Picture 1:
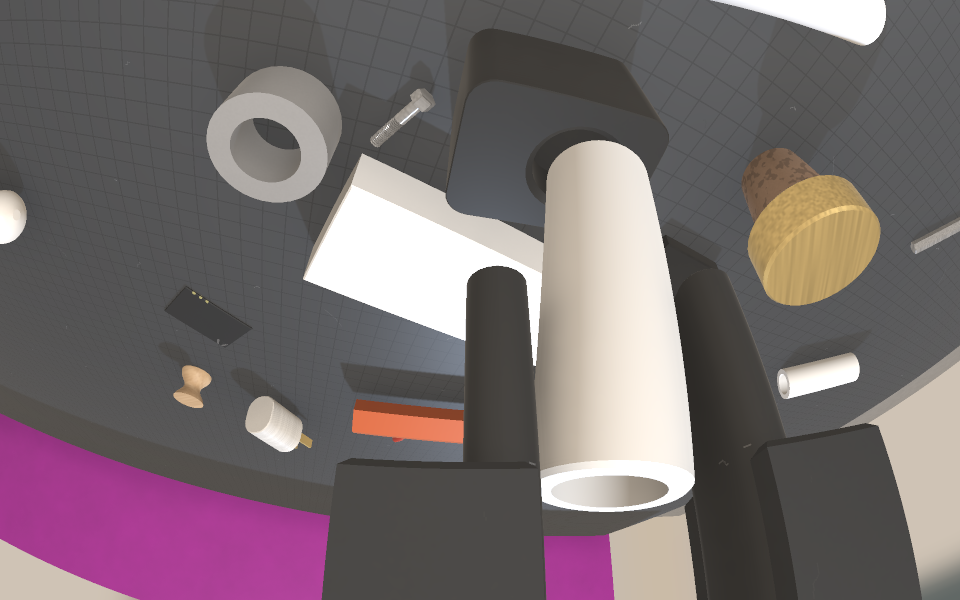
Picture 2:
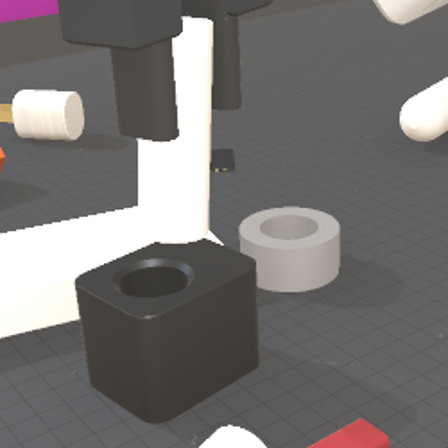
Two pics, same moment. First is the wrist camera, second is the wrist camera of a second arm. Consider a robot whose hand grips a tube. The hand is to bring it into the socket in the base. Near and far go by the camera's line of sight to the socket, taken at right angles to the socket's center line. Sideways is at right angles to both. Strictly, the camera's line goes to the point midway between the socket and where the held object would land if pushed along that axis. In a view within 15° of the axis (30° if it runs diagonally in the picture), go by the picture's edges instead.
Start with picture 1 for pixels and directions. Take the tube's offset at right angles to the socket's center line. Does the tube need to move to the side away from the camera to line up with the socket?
Yes
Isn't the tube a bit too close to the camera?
Yes
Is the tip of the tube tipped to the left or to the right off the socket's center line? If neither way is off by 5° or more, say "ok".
right
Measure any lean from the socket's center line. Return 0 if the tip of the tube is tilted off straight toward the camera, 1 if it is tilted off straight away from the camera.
1
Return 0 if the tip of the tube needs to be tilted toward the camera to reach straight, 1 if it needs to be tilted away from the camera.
0
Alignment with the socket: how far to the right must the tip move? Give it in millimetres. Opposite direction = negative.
-3.3
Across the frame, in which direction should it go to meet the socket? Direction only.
left
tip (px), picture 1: [597, 184]
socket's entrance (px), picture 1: [577, 171]
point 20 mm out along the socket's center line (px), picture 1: [593, 229]
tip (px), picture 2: [173, 231]
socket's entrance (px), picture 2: [153, 277]
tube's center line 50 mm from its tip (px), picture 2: [174, 49]
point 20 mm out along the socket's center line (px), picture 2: [147, 215]
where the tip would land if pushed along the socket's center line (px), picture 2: [177, 284]
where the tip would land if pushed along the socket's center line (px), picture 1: [582, 138]
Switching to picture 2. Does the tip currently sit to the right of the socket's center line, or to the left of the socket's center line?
right
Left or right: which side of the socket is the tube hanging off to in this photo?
right
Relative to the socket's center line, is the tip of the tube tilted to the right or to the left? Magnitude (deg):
left, 5°
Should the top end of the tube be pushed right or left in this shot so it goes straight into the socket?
Left.
